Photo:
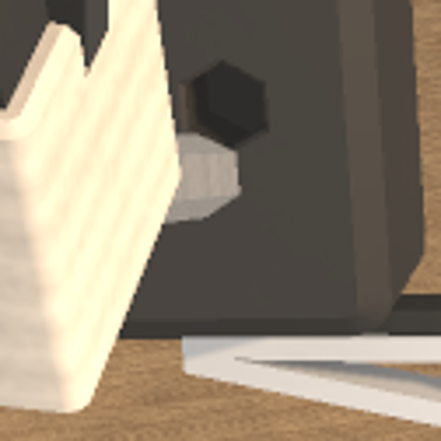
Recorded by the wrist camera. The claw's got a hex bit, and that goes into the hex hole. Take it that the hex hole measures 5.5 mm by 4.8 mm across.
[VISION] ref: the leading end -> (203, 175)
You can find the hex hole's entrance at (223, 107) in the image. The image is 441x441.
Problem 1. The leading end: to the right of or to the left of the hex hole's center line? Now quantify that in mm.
right, 1.1 mm

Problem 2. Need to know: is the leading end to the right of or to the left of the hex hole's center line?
right

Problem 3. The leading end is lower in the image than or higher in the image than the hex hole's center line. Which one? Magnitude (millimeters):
lower, 2.0 mm

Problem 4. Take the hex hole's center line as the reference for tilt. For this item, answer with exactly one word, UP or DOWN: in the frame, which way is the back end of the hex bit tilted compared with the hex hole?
UP

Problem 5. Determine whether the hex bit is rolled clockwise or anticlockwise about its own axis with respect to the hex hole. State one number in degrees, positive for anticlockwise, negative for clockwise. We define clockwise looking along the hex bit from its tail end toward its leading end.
4
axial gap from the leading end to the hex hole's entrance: 10.2 mm
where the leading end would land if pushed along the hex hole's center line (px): (243, 138)
